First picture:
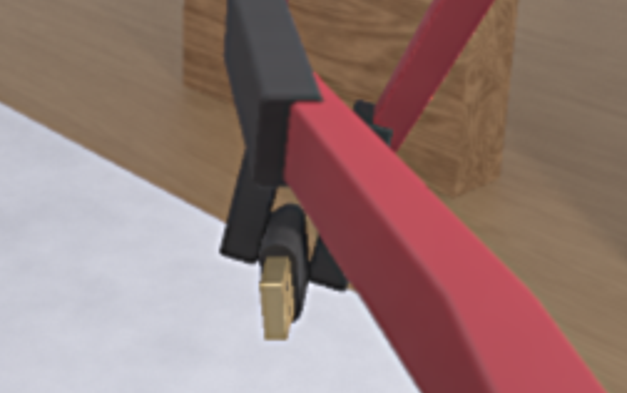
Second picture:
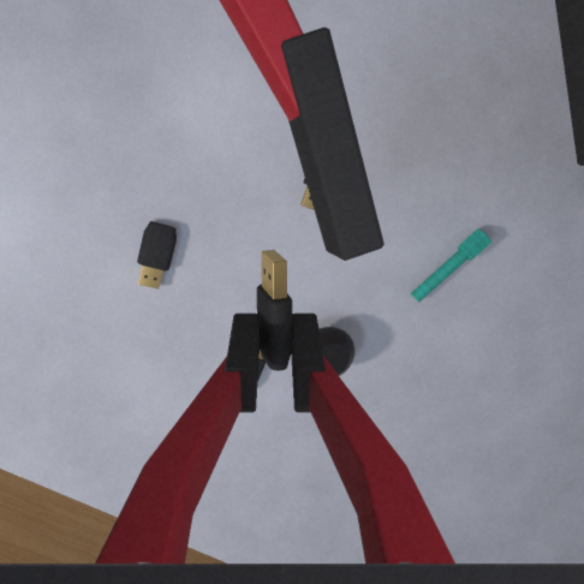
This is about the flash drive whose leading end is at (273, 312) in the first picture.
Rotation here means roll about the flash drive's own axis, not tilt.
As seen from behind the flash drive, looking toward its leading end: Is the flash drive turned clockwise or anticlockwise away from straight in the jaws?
Clockwise

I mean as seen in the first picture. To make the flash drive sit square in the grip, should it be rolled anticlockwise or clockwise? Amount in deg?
18.8° clockwise

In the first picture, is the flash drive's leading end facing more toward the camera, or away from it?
Toward

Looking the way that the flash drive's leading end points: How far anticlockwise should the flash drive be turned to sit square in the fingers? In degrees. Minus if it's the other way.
18.8

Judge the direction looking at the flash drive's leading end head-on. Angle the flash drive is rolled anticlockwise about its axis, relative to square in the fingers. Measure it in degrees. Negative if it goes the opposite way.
18.8
